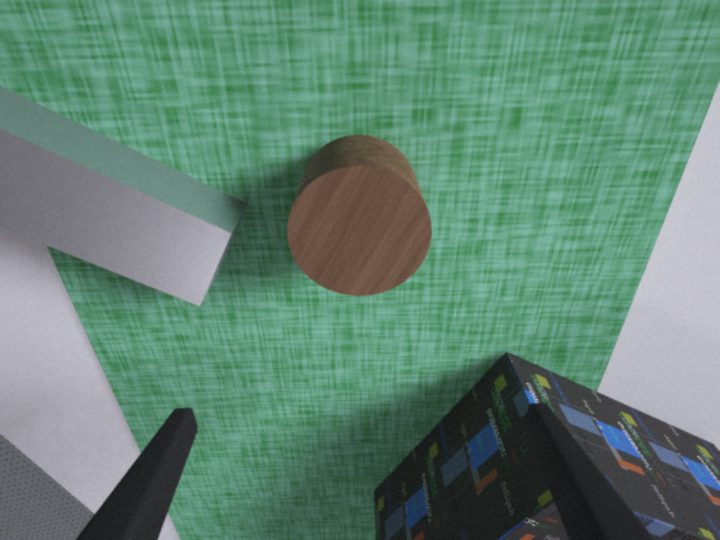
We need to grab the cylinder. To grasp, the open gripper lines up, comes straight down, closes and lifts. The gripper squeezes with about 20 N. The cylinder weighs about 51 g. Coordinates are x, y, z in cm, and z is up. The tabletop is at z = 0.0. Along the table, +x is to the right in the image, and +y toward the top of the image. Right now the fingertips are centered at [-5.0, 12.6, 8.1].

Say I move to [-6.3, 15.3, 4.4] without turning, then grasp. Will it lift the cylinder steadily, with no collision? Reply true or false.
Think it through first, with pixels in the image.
Open fingertips: [180, 288] and [473, 285]
Their height above the table: 4.4 cm
Way in: clear.
Between the pads: nothing. They close 0.2 cm short of it.
Answer: false
